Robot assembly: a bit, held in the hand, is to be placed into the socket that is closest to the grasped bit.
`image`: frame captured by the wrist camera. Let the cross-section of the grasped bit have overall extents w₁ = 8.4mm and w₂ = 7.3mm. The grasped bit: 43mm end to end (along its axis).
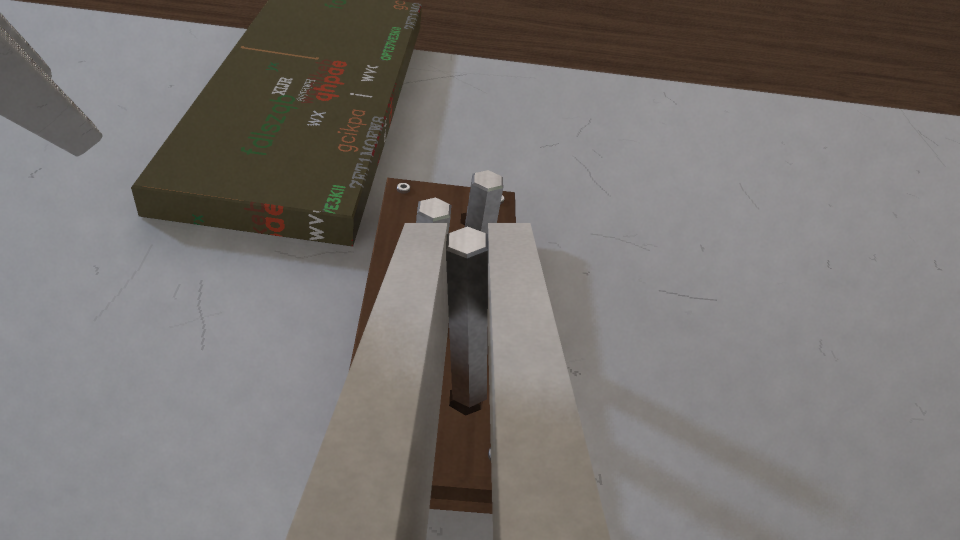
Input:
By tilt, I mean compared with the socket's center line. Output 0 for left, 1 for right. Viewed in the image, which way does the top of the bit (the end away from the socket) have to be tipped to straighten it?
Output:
1
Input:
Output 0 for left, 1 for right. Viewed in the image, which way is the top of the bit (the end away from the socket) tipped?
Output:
0
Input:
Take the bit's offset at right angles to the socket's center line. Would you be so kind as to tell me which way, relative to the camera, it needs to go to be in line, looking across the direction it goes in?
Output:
Away from the camera
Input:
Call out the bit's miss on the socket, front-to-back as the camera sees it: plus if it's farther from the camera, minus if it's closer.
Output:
-2.9 mm
